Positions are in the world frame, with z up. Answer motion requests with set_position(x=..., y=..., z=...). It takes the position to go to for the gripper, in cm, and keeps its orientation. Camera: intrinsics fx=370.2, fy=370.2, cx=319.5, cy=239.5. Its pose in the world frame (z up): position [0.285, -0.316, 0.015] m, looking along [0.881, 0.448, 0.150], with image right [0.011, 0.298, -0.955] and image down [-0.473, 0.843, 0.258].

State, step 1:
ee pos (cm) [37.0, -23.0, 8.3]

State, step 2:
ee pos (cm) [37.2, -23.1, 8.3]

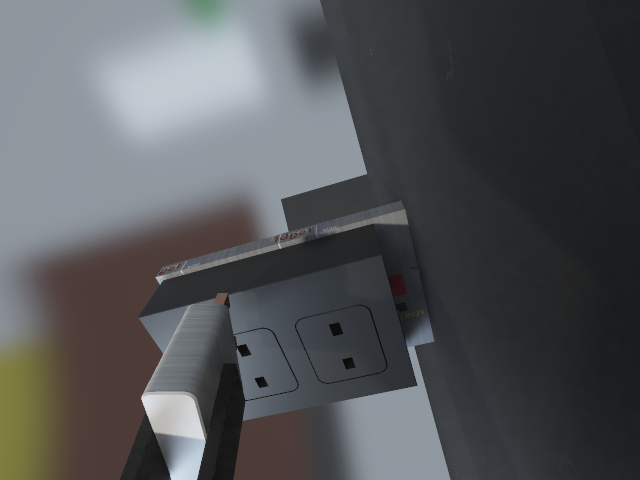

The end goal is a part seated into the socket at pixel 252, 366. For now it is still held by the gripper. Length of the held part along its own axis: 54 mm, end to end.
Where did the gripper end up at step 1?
[37.0, -23.0, 8.3]
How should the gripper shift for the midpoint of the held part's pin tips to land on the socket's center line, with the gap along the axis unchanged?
set_position(x=37.2, y=-19.5, z=8.9)
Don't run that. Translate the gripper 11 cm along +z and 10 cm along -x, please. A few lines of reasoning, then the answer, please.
Now at [37.2, -23.1, 8.3]
Move by [-10.0, 0.0, 11.0]
x: 37.2 - 10.0 = 27.2
y: -23.1 + 0.0 = -23.1
z: 8.3 + 11.0 = 19.3
So: set_position(x=27.2, y=-23.1, z=19.3)
